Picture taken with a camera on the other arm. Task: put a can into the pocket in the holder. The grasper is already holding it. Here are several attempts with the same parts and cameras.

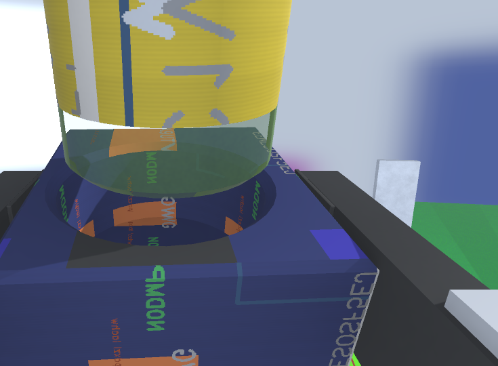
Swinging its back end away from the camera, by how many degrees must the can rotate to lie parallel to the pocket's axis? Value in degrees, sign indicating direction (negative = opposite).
0
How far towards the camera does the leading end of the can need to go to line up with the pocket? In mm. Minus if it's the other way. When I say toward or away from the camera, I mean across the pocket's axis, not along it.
-1.3
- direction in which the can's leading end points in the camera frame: [0.00, 0.90, 0.44]

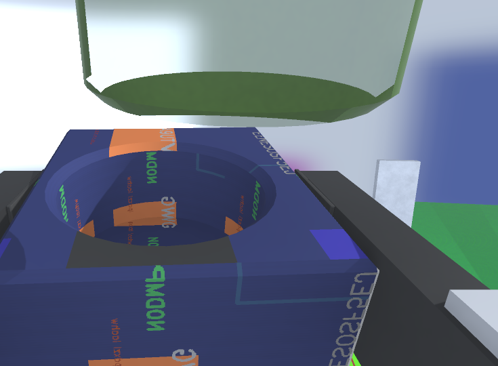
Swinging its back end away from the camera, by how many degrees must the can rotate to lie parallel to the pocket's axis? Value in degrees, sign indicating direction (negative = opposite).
-1
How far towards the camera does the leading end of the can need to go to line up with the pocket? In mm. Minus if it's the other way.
-19.2
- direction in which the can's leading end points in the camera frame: [0.01, 0.90, 0.43]

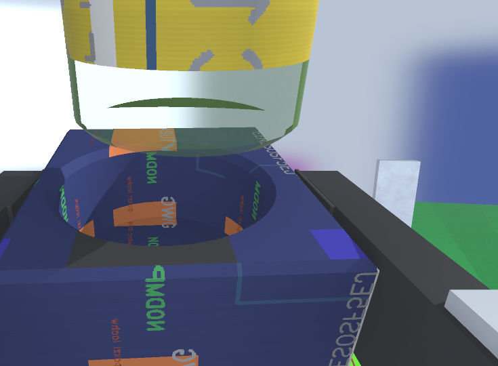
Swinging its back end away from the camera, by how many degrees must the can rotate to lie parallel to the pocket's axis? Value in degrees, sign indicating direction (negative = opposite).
0
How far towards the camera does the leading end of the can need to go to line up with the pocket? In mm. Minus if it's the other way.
-3.8
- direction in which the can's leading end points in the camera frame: [-0.01, 0.90, 0.45]
